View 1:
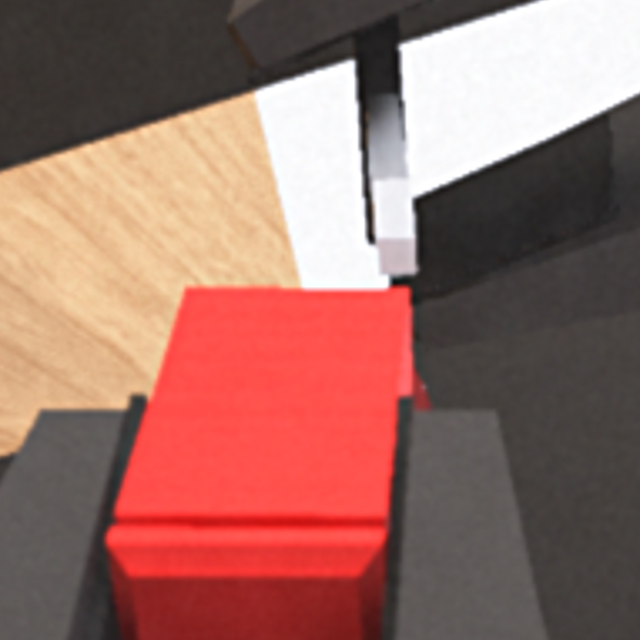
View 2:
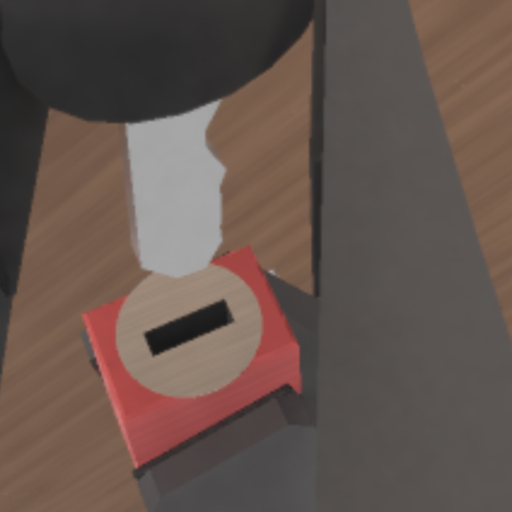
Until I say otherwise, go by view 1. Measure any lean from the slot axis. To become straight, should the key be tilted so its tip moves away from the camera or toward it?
It should be tilted so its tip moves away from the camera.

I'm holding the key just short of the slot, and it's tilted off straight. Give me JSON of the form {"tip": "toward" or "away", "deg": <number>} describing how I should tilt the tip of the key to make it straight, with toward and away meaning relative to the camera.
{"tip": "away", "deg": 6.2}

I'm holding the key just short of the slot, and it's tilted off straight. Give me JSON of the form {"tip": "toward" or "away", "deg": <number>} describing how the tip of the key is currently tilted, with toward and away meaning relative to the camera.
{"tip": "toward", "deg": 6.2}

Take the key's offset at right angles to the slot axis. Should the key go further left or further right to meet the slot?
left

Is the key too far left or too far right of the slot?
right

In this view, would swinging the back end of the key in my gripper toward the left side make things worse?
Yes

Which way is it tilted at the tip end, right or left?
right

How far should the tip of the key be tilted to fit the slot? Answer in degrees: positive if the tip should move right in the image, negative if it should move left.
-5.1°
